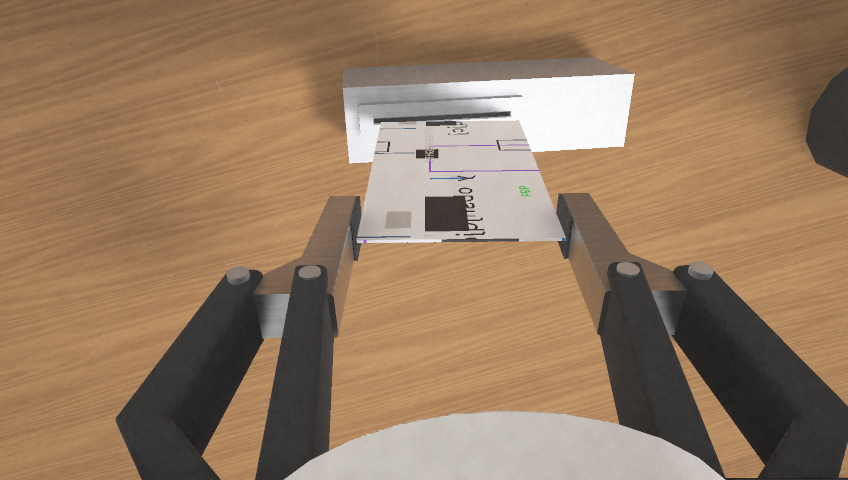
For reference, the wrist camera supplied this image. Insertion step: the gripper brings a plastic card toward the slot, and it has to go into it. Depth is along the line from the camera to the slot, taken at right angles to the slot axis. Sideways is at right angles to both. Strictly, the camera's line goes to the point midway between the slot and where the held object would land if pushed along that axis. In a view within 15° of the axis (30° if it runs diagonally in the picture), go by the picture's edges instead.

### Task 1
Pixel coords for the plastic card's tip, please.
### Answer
(449, 122)
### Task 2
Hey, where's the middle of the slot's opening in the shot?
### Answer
(443, 117)
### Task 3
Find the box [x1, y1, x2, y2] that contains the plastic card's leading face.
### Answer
[384, 120, 515, 124]
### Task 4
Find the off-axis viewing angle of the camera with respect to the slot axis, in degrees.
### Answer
18°
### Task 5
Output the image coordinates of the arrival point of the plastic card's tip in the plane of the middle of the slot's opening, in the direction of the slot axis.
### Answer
(447, 118)
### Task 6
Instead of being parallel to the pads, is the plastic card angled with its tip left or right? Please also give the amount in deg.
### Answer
0°
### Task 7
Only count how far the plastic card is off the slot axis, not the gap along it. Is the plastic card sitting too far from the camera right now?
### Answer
Yes
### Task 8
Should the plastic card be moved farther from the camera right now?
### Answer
No
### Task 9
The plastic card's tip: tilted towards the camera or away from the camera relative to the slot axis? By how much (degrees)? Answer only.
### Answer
0°
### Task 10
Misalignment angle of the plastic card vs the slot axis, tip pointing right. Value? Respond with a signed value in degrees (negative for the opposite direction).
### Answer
9
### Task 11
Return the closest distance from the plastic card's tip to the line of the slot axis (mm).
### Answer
2 mm
